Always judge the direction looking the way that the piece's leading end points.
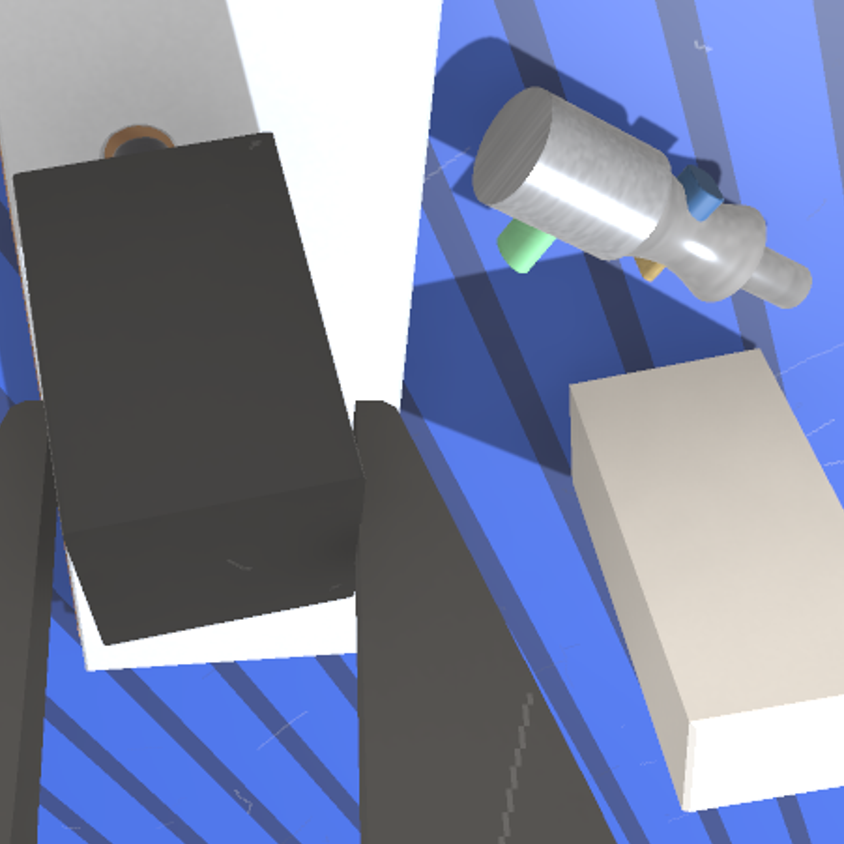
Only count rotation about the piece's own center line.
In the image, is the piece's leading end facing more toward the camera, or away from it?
Away
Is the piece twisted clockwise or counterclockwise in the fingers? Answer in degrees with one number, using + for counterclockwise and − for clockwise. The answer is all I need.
1
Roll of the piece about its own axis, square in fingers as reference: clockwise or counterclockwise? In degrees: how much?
1° counterclockwise
